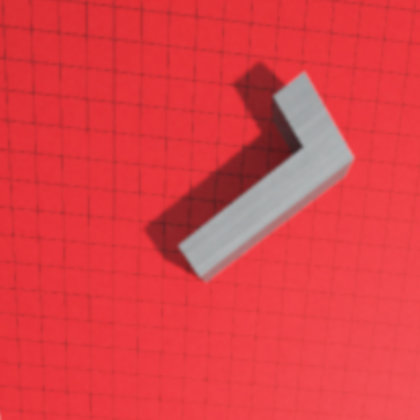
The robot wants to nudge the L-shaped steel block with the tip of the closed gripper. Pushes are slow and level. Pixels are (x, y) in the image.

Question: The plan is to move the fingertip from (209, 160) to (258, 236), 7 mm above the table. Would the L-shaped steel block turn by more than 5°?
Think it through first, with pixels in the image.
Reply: In the image, it goes mostly down.
The center of mass is at (272, 191).
The push's line passes left of the center of mass.
Pushing down, left of the center of mass, turns it counterclockwise.
Answer: Yes.
